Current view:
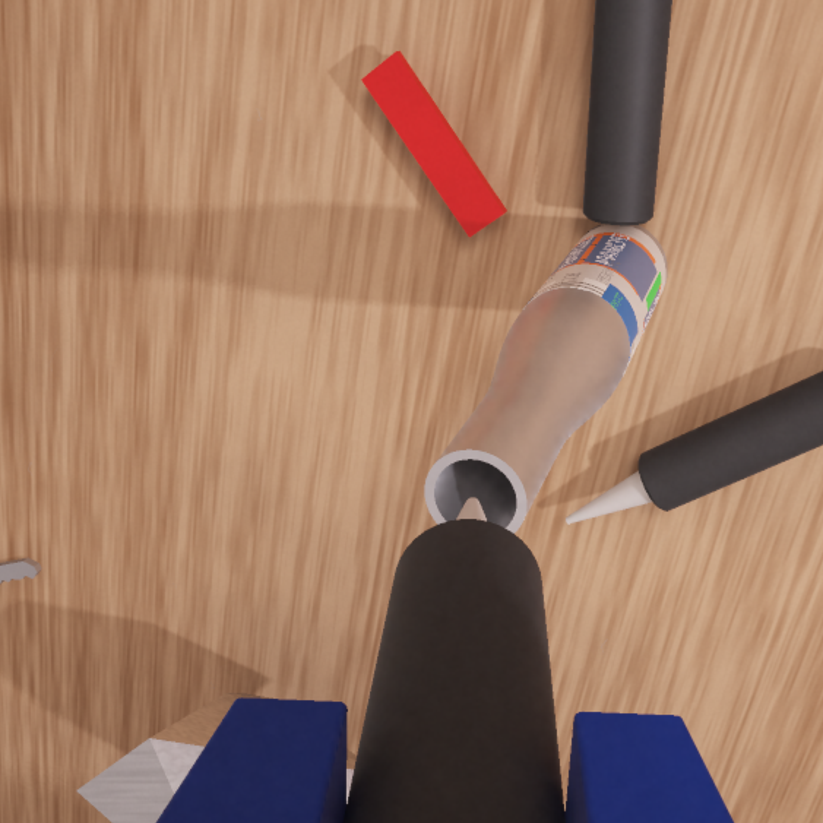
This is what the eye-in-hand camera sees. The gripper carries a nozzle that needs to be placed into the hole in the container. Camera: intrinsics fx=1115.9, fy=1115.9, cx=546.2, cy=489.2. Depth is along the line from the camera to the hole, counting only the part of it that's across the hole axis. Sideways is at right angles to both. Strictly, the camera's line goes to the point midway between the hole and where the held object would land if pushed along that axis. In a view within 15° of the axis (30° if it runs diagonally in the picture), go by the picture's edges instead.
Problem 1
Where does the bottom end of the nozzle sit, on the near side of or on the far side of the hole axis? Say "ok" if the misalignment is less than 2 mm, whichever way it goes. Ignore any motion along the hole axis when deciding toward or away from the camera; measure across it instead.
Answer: near side
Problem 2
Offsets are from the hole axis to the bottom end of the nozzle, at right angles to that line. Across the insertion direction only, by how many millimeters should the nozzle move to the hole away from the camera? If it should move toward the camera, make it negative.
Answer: +5.2 mm
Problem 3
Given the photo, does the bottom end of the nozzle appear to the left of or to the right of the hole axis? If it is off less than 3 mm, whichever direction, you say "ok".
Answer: ok
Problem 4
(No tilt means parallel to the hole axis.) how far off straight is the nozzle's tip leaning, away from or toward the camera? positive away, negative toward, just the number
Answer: +13°
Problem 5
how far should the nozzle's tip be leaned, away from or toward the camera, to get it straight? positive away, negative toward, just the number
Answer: -13°
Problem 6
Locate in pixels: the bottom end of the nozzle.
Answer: (472, 504)
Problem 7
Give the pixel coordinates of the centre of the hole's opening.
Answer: (475, 498)
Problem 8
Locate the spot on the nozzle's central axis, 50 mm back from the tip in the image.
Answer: (462, 696)
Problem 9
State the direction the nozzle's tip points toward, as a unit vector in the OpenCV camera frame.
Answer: [-0.04, -0.33, 0.94]
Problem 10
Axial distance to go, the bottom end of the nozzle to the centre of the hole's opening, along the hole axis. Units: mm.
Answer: 10.2 mm
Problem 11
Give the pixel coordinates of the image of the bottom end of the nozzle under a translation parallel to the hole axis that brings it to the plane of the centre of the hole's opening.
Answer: (492, 472)
